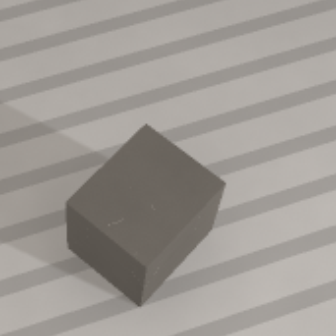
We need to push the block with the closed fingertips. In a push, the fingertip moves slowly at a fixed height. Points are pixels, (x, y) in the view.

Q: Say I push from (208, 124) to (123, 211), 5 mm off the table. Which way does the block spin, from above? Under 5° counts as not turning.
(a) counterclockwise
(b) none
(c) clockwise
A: a
